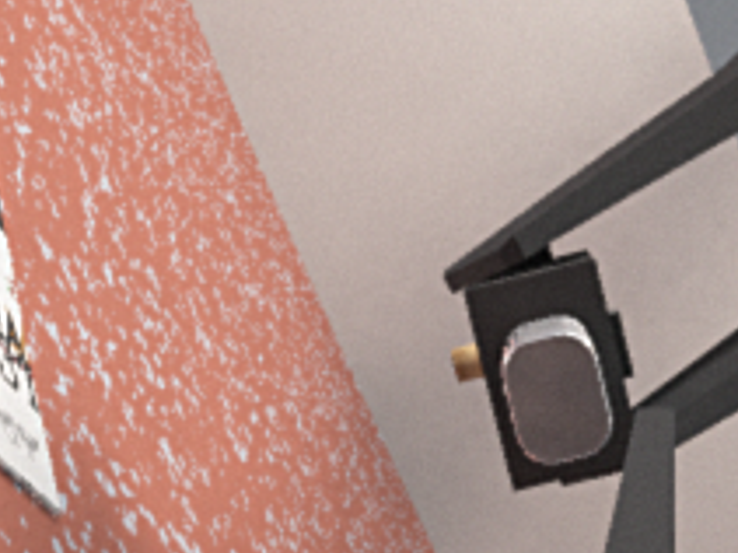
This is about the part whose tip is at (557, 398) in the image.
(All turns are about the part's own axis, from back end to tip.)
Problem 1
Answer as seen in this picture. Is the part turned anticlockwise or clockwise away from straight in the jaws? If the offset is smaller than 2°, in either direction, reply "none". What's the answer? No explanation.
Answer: clockwise
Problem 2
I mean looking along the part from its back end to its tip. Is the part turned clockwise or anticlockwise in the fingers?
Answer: anticlockwise
